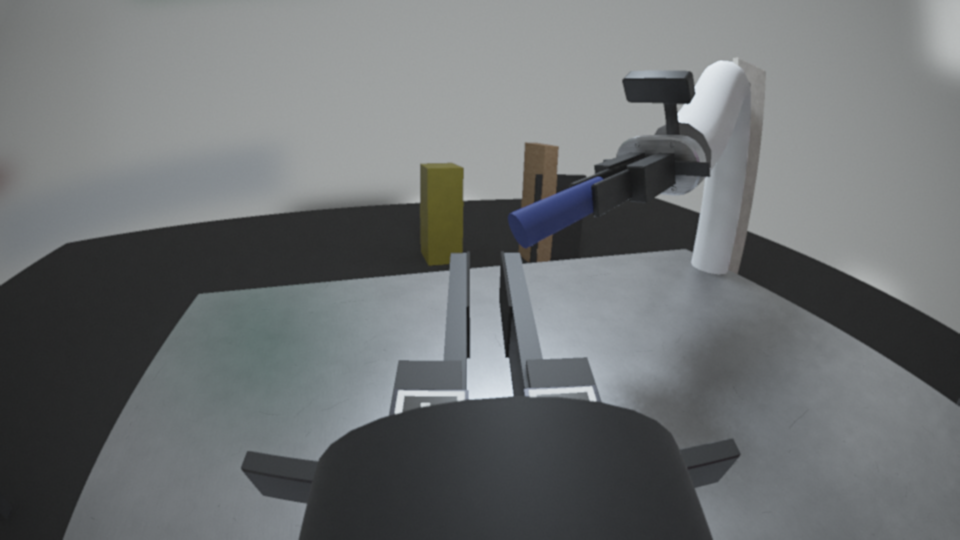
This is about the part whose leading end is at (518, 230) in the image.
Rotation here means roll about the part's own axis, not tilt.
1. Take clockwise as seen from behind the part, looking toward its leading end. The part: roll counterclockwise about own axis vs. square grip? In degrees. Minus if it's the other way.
-25

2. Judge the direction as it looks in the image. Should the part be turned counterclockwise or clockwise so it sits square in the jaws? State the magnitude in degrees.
clockwise, 25 degrees

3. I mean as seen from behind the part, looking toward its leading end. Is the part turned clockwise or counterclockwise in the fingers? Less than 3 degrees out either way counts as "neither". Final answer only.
clockwise
